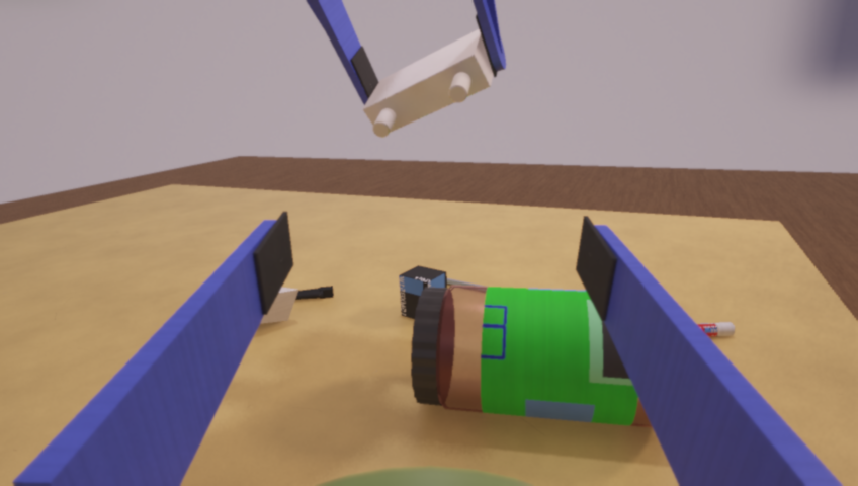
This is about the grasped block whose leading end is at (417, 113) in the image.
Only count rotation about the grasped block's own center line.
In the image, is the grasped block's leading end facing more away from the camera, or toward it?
toward

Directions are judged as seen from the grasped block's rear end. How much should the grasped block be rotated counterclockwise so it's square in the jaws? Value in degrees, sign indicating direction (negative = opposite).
9
